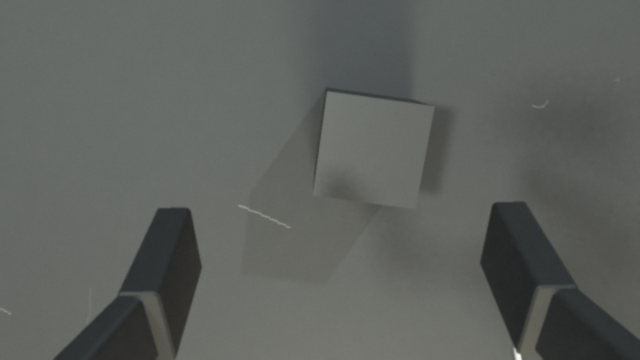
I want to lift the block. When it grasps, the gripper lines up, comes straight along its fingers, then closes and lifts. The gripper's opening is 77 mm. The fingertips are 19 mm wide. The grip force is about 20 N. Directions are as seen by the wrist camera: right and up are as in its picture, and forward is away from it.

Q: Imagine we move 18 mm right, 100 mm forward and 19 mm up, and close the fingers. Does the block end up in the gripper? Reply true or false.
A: true

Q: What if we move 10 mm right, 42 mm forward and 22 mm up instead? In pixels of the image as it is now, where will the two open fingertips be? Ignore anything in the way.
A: [255, 163] and [473, 159]

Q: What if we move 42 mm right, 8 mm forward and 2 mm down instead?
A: [351, 241] and [623, 237]

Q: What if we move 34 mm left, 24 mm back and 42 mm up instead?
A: [11, 58] and [364, 51]
